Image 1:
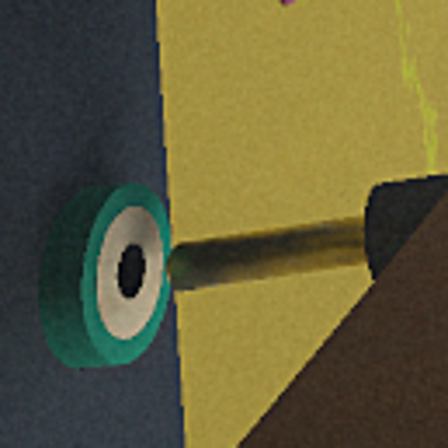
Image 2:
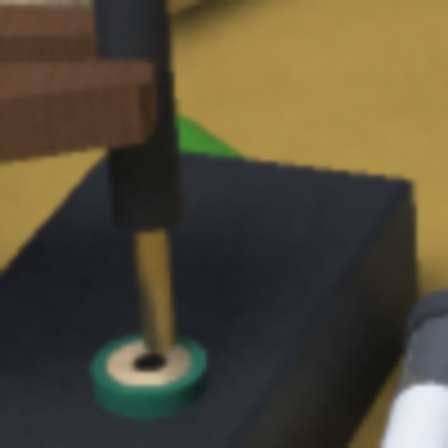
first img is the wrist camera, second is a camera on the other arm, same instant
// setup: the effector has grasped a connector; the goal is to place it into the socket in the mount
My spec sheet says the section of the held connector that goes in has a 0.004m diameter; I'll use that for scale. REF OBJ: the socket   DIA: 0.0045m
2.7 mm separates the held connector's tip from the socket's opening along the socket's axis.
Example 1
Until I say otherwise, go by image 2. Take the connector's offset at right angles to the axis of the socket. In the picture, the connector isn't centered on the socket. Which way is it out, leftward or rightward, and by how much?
Rightward, 1.4 mm

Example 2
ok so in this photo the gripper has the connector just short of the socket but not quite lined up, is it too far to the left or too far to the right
too far to the right

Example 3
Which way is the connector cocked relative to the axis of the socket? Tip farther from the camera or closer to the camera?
closer

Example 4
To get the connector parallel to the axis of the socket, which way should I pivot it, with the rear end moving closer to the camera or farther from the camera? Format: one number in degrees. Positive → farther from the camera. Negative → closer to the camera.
-4

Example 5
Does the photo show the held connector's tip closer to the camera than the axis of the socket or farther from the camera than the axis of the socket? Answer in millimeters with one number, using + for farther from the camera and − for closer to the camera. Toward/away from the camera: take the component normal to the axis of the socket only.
-1.3

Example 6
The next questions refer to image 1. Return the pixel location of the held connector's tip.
[174, 267]

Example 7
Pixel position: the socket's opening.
[131, 271]

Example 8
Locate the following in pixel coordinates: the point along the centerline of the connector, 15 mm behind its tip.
[347, 242]

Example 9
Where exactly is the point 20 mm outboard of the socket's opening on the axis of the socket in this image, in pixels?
[370, 250]

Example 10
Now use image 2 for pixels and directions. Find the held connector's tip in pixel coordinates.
[159, 349]

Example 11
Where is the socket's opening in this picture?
[149, 363]

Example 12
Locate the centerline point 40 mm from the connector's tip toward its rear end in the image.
[134, 47]

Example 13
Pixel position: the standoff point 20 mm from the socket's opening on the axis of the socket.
[136, 222]

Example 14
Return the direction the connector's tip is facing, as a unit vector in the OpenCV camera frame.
[0.07, 0.92, 0.38]

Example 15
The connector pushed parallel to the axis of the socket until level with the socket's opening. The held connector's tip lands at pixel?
[161, 367]

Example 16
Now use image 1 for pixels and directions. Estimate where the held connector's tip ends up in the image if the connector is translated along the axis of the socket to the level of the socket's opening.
[142, 270]
